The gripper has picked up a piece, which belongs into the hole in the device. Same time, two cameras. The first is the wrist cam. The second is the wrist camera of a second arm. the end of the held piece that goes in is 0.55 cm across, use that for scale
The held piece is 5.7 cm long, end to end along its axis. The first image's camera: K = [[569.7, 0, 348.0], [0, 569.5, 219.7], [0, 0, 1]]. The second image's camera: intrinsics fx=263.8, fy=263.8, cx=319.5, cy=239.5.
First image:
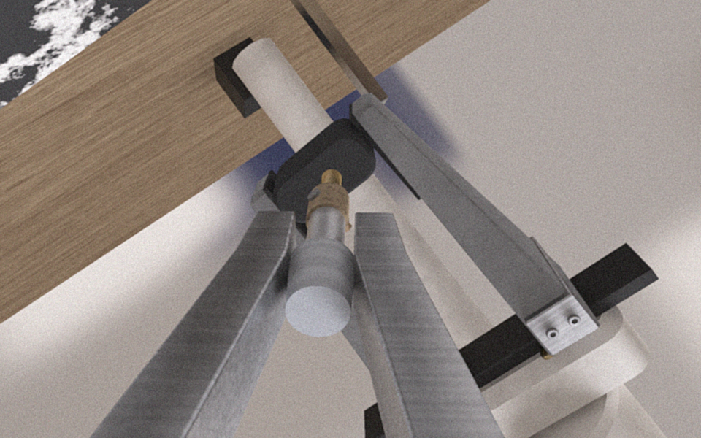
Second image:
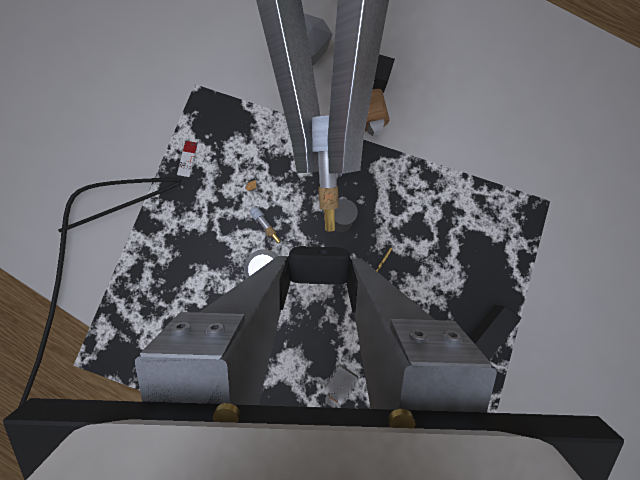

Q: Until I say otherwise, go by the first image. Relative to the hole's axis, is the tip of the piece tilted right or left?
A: Right

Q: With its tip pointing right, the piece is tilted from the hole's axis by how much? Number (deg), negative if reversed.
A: +2.9

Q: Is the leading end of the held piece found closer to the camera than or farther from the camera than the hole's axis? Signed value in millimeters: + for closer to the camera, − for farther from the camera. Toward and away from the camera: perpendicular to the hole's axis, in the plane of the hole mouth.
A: +5.6

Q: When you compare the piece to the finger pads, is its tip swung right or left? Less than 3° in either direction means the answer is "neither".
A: neither

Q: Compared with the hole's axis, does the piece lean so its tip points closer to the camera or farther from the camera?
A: Closer

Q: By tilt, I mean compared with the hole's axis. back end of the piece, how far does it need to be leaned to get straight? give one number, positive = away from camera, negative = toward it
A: -4.3°
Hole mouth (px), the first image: (331, 180)
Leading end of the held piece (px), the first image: (331, 177)
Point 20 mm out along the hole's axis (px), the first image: (332, 209)
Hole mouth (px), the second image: (323, 251)
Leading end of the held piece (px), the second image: (330, 230)
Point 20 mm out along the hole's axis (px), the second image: (324, 216)
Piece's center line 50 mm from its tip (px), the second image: (325, 132)
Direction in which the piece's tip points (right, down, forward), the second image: [0.06, 0.94, 0.33]
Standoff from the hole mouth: 11.4 mm
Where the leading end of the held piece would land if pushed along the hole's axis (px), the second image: (329, 249)
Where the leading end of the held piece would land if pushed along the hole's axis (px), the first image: (331, 163)

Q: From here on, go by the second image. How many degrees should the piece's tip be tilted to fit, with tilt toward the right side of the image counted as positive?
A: -4.9°
